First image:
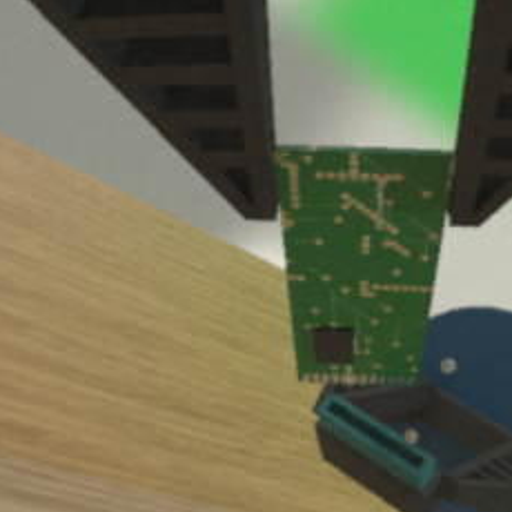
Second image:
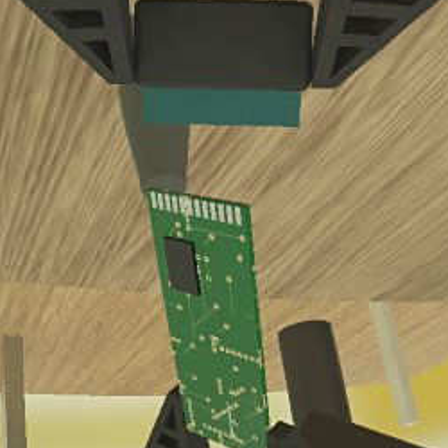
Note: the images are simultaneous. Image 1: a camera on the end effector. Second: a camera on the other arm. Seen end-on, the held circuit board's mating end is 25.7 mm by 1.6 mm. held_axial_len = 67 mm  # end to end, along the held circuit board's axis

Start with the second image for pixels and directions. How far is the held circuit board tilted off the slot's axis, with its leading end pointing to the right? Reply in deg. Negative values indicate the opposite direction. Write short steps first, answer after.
Leading end at [194, 195]
50 mm back along its center line: [221, 394]
If it were straight, that would be at [194, 395]
The difference has a component of 26.4 px to the right
At about 4.26 px/mm, that's 26.4 / 4.26 = 6.2 mm
Its rear end leans asin(6.2 / 50) = 7° that way, so its leading end points to the left
=> -7

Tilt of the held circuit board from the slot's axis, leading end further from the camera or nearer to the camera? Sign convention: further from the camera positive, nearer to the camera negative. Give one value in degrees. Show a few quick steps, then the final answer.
Leading end at [194, 195]
50 mm back along its center line: [221, 394]
If it were straight, that would be at [194, 395]
The difference has a component of 0.5 px further from the camera
At about 2.61 px/mm, that's 0.5 / 2.61 = 0.2 mm
Its rear end leans asin(0.2 / 50) = 0° that way
=> 0

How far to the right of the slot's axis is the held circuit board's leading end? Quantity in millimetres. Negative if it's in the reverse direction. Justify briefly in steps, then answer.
Leading end at [194, 195], slot at [221, 121]
Gap along the axis ≈ 14.7 mm
Pushed straight in, it lands at [194, 123]
Its miss has a component of 26.1 px to the left
Scale that way ≈ 5.17 px/mm
Offset = 26.1 / 5.17 = 5.0 mm
=> -5.0

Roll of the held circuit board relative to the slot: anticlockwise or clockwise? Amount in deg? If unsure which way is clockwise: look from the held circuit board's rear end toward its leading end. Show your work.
Across its leading end, its midline runs from [148, 187] to [247, 205]
Matched to the slot, that would run from [130, 201] to [258, 189]
So it's rolled about 37° anticlockwise
=> Anticlockwise, 37°

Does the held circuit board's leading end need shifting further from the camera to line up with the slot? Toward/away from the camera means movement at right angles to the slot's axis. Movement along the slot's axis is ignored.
Yes

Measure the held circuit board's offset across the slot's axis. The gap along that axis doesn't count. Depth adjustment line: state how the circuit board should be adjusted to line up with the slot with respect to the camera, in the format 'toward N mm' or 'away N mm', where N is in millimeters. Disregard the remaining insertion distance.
away 2.1 mm
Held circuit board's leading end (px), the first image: [358, 380]
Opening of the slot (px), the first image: [374, 433]
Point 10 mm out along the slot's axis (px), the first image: [371, 410]
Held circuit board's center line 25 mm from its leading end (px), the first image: [359, 315]
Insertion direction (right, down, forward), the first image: [0.05, 0.60, 0.80]
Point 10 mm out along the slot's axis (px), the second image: [219, 170]
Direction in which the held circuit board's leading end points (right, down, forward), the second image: [-0.09, -0.94, -0.32]
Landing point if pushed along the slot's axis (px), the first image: [363, 416]

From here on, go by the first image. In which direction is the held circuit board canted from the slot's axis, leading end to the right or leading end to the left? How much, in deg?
Left, 5°
